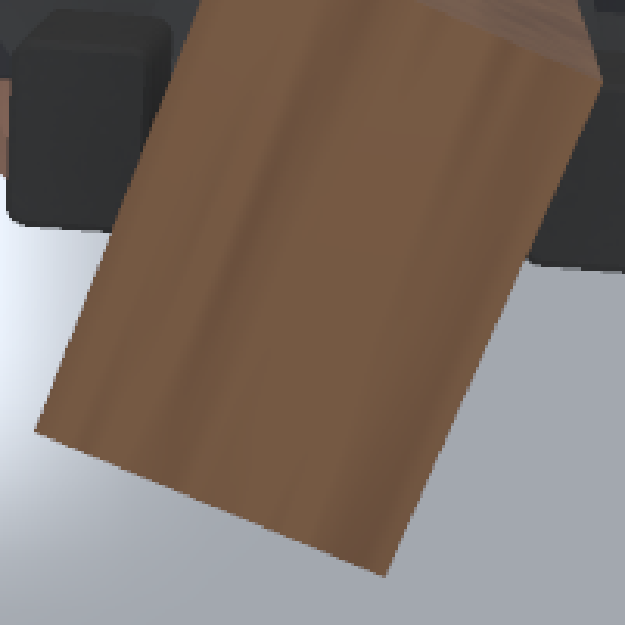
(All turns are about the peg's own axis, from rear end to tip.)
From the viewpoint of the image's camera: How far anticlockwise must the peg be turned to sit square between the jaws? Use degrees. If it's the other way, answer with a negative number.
+18

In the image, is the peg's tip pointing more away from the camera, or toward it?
Toward
